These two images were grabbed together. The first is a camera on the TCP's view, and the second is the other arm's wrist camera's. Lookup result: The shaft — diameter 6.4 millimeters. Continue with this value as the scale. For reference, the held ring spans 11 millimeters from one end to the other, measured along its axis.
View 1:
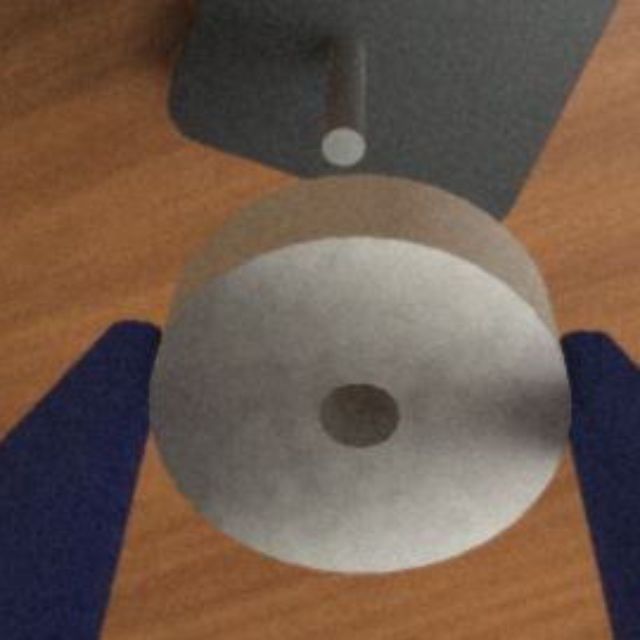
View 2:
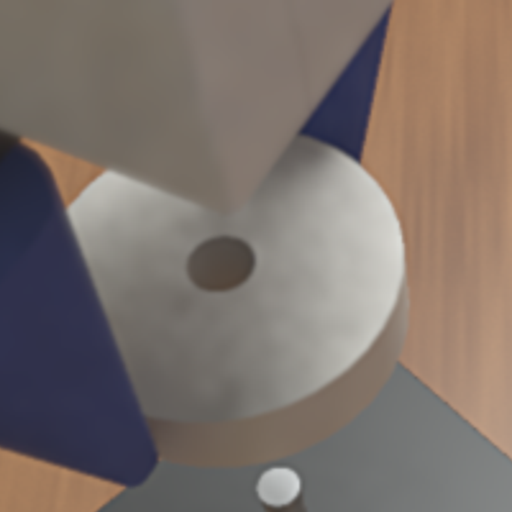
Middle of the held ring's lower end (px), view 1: [360, 339]
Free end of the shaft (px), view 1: [343, 147]
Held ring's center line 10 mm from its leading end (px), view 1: [359, 409]
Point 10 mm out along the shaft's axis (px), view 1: [341, 185]
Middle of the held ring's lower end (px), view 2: [237, 316]
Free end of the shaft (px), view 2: [278, 486]
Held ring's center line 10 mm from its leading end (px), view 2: [222, 268]
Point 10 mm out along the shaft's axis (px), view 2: [268, 455]
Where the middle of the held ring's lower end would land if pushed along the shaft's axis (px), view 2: [283, 469]
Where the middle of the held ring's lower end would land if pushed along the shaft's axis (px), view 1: [362, 143]

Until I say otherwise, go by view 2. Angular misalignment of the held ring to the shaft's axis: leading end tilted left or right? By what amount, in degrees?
0°

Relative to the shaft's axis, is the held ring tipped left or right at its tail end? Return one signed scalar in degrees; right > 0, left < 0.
0

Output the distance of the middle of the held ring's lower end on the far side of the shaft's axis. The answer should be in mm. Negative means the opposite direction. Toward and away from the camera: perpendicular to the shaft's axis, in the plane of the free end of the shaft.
3

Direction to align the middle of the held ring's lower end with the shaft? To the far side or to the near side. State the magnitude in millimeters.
Near side, 3 mm

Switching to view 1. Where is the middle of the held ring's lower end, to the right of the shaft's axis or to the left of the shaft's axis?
Right

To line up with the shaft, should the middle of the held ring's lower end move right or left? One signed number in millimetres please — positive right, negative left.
-3

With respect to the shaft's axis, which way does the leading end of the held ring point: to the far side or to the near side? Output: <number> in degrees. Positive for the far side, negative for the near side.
0

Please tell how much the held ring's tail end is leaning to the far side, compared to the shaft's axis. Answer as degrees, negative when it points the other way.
0
